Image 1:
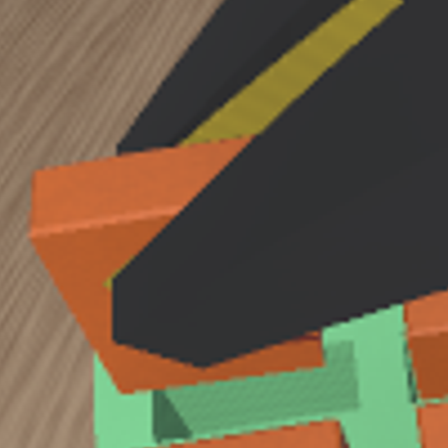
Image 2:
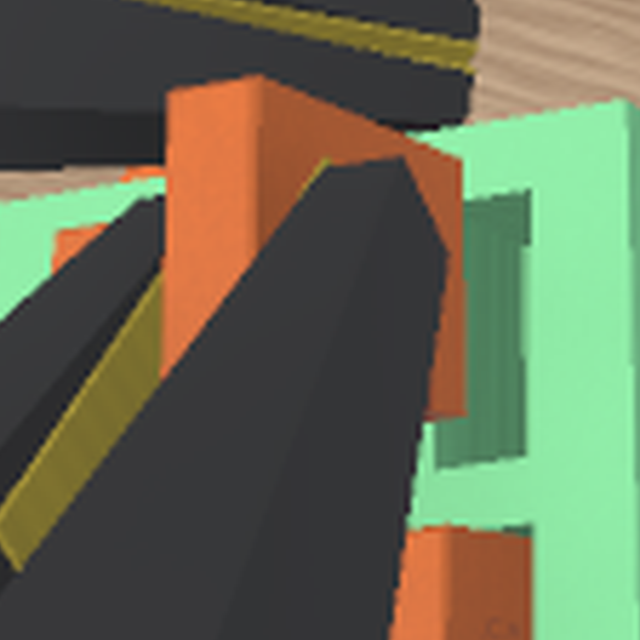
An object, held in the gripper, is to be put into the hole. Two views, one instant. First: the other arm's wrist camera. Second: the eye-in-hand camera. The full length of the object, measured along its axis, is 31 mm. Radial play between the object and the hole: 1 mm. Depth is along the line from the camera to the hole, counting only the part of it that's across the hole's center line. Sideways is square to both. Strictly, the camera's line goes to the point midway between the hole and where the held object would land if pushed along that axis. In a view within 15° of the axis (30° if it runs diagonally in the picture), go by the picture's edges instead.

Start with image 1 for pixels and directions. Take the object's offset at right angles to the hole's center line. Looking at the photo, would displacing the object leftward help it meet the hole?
No
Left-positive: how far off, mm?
1 mm
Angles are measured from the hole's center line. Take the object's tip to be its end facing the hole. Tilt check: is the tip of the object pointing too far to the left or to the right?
left
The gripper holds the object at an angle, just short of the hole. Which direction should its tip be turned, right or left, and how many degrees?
Right, 3 degrees
